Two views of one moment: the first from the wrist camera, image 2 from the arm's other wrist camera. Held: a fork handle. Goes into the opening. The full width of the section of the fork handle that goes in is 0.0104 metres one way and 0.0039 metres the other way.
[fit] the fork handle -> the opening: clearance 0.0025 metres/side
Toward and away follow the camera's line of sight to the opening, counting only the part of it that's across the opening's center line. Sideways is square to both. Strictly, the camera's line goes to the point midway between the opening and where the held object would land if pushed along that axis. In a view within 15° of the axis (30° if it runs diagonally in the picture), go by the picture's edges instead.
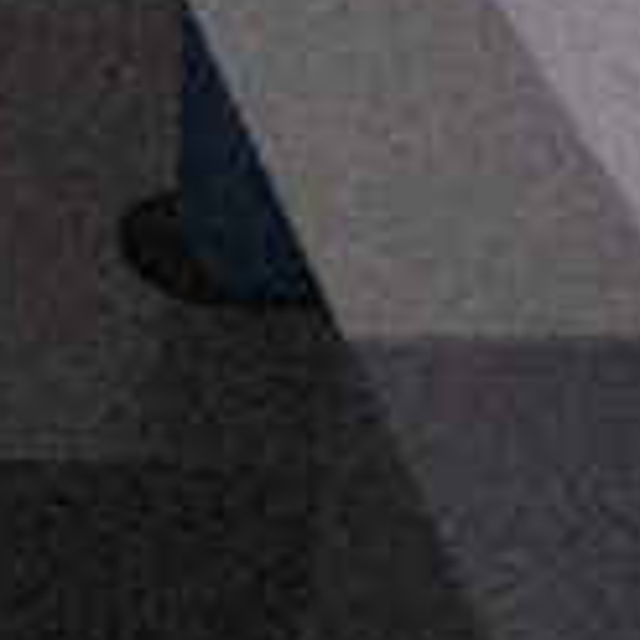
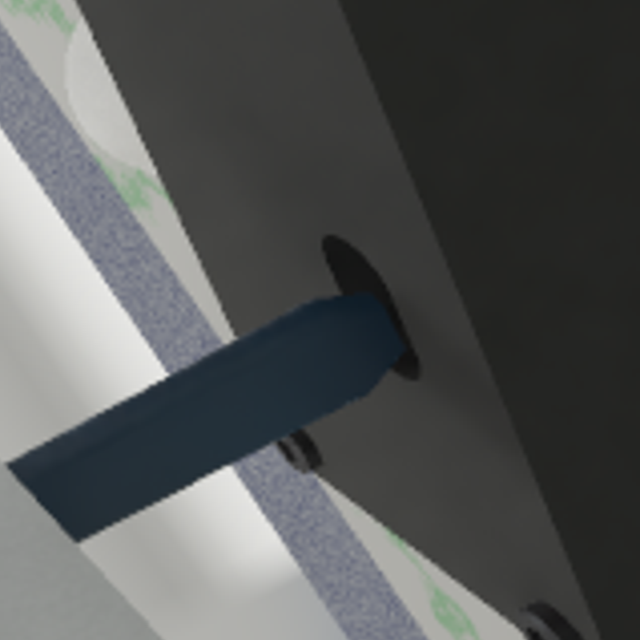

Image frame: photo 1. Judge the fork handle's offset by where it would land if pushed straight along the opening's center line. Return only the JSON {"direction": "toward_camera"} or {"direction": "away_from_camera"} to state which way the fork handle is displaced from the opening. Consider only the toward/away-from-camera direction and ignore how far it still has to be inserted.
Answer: {"direction": "toward_camera"}
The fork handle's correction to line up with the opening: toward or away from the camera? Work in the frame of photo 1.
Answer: Away
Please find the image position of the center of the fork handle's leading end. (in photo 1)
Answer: [270, 280]
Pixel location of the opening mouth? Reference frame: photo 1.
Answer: [254, 249]
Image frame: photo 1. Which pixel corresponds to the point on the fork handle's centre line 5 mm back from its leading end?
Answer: [272, 202]
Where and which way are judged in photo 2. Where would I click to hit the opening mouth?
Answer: [370, 308]
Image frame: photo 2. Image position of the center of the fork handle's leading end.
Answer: [386, 322]
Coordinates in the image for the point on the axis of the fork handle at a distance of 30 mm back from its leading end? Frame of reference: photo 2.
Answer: [59, 494]
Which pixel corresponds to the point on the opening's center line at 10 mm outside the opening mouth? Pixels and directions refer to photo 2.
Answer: [262, 366]
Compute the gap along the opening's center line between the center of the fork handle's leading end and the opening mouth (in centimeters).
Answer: 0.0 cm
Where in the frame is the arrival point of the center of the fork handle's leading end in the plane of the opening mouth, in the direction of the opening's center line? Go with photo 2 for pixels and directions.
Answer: [391, 319]
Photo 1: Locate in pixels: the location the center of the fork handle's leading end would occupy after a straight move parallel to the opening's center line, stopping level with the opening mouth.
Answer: [269, 285]
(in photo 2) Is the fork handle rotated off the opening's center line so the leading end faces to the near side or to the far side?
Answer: near side
